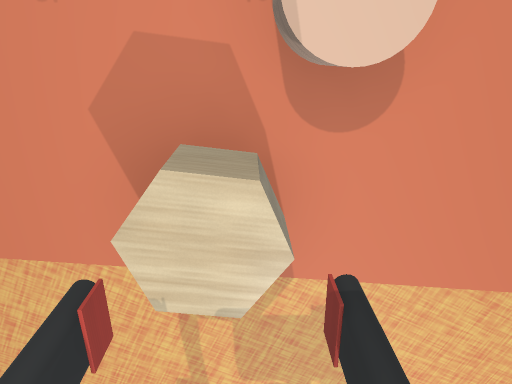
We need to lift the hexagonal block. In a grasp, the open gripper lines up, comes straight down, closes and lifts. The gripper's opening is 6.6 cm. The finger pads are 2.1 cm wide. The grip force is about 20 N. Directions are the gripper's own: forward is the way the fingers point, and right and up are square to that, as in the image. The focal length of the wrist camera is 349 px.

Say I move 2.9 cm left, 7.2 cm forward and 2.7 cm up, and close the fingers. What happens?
A finger hits the hexagonal block on the way in.
